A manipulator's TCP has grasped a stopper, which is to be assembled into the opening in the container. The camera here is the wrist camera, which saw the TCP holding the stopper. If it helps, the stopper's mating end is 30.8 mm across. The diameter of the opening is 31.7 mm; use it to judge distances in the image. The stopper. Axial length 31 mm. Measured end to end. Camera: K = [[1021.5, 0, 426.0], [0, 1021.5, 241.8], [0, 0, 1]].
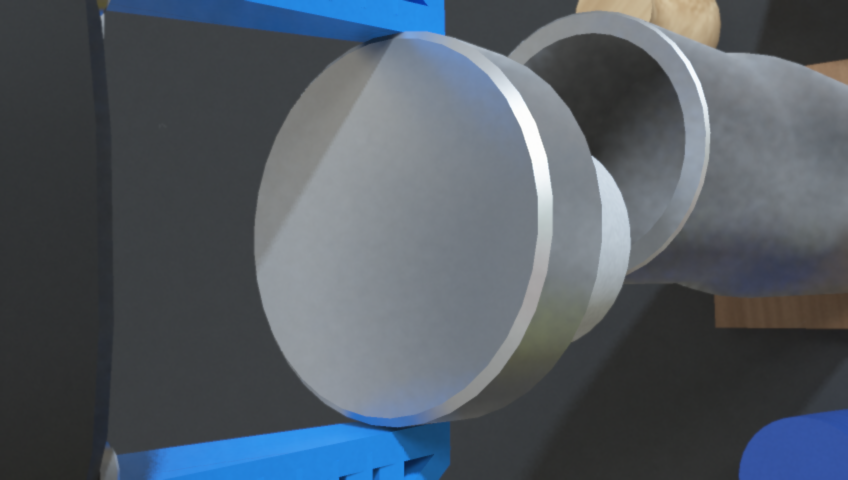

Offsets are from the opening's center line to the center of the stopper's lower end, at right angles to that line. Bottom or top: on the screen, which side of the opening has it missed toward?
bottom

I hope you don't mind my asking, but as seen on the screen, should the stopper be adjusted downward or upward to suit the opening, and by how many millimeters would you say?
Upward, 13.6 mm

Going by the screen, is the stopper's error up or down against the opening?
The error is down on the screen.

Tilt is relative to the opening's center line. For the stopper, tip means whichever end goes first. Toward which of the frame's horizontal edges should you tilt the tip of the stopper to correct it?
Toward the top edge

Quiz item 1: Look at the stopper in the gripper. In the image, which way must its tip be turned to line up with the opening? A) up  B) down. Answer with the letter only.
A

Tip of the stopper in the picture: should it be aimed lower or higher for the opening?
higher
